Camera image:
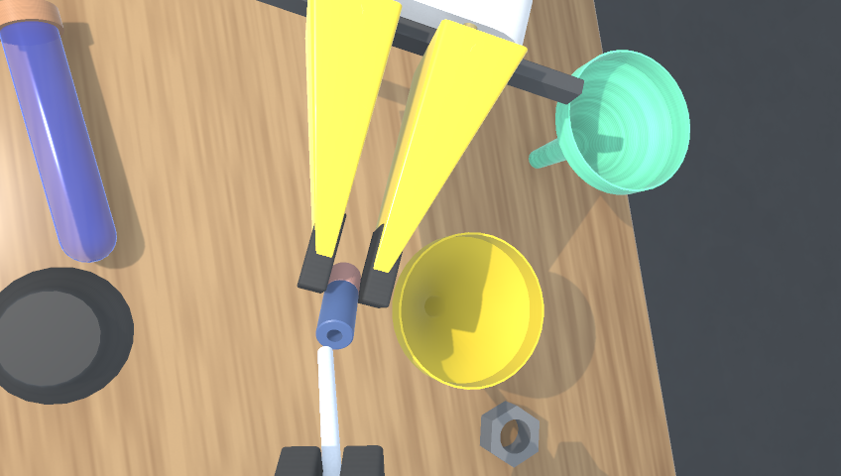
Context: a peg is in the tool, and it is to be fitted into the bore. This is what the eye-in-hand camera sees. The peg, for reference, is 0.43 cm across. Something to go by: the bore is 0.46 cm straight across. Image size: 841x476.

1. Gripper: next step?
Swing the peg's back end 9° left and 3° farther from the camera, pivoting on its tip. Move the peg 1.9 mm right and 2.5 mm closer to the camera. Then push it straight in.

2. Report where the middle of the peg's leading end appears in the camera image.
(325, 351)

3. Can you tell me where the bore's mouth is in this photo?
(334, 335)

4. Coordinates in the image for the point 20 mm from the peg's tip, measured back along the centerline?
(328, 401)

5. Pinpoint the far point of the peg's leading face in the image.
(324, 357)

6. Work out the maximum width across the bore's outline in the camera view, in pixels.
16

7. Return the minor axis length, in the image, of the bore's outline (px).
12

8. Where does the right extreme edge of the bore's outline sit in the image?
(342, 337)

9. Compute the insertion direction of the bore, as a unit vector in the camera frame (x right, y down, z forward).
[-0.02, -0.50, 0.86]

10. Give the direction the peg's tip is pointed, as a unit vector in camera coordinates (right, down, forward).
[-0.17, -0.48, 0.86]

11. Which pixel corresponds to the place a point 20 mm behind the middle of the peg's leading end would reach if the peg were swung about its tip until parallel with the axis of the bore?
(316, 403)

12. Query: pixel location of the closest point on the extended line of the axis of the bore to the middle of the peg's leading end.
(332, 346)

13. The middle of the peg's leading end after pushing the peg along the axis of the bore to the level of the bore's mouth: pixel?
(327, 341)
